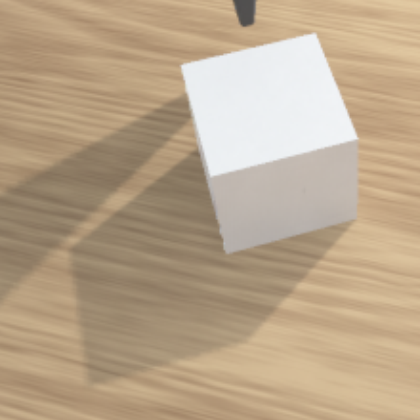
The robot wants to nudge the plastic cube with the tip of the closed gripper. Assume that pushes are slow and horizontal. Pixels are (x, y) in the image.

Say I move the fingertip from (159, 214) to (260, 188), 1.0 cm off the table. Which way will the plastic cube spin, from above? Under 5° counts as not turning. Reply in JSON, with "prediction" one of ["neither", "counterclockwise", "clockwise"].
{"prediction": "counterclockwise"}
